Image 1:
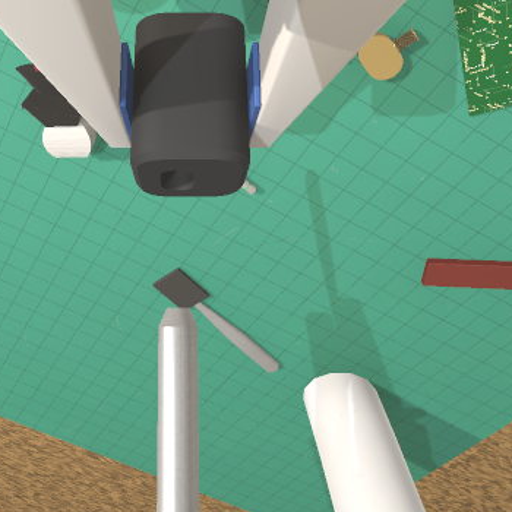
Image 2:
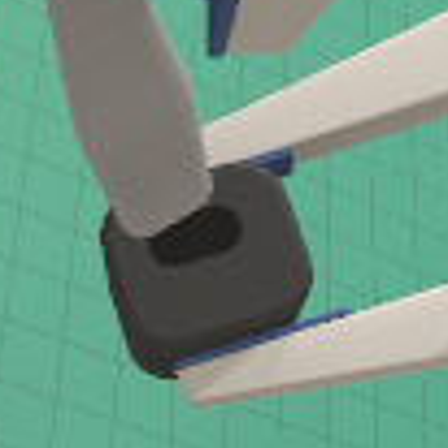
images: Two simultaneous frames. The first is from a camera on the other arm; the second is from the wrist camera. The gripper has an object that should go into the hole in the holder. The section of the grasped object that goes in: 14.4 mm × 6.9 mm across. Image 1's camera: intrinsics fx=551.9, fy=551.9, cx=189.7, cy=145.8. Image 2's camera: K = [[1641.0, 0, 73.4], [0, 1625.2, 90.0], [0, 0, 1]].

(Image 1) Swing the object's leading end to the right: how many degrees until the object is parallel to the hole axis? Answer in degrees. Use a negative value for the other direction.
1
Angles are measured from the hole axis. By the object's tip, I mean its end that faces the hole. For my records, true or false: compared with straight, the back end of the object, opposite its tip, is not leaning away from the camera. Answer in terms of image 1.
False
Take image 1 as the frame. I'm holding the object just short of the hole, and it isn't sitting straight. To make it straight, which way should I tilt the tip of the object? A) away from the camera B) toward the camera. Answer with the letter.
A
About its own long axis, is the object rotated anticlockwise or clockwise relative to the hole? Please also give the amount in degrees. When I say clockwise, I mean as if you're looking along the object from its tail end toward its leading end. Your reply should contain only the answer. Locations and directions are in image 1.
Anticlockwise, 14 degrees
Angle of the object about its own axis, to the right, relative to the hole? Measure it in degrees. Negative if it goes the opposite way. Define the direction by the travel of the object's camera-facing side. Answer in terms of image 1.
-14
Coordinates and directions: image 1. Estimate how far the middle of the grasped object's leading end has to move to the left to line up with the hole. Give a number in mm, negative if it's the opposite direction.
1
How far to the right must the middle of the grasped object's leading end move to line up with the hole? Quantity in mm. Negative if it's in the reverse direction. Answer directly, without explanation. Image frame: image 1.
-1
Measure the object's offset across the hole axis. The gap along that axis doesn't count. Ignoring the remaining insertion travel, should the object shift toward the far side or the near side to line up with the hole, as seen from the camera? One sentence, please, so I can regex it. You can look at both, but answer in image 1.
It should shift toward the near side.
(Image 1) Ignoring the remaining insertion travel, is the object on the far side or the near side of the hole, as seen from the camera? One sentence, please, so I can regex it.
It is on the far side.
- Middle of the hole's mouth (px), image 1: (177, 181)
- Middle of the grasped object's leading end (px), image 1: (178, 308)
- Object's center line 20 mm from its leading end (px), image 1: (178, 403)
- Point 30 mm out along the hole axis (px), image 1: (176, 311)
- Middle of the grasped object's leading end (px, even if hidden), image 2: (167, 206)
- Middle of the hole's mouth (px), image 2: (195, 236)
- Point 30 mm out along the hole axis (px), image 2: (198, 191)
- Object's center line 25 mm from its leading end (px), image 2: (153, 167)
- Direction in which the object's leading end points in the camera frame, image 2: [0.12, 0.27, 0.95]
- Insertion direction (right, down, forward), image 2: [0.05, 0.30, 0.95]
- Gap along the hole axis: 29 mm
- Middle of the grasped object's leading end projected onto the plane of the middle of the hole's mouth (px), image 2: (167, 247)
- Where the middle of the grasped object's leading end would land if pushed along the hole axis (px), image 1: (179, 187)
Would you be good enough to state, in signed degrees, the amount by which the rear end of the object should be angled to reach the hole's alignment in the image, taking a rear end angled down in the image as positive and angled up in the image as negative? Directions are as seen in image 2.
-2°
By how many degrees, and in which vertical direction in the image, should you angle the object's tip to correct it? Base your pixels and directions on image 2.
2° down
